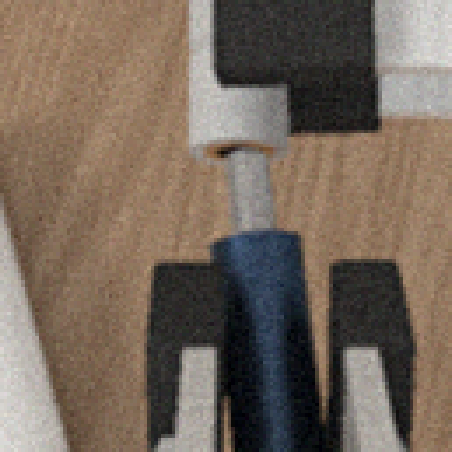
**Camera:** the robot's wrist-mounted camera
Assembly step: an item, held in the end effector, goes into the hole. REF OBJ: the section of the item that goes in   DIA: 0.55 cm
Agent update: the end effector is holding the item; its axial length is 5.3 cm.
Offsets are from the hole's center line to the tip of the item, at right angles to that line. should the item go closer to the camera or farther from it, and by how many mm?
farther from the camera, 5.5 mm

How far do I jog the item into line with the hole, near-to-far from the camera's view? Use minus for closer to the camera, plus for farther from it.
+5.5 mm

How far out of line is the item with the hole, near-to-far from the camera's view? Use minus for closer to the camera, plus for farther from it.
-5.5 mm

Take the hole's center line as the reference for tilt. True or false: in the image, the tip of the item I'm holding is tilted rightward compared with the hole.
False

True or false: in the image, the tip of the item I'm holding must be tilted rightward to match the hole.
True

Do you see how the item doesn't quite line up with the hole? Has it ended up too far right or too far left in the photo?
It's ended up too far right.
